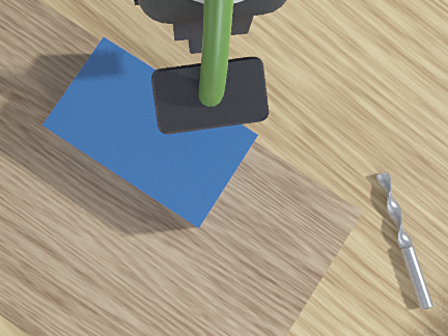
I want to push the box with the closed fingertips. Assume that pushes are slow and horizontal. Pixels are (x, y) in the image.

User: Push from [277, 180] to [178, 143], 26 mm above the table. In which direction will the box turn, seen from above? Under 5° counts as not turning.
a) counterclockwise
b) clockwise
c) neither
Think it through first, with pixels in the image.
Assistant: In the image, it goes mostly left.
The center of mass is at [151, 134].
The push's line passes through the center of mass.
Pushing left, through the center of mass, slides it with almost no turn.
Answer: c
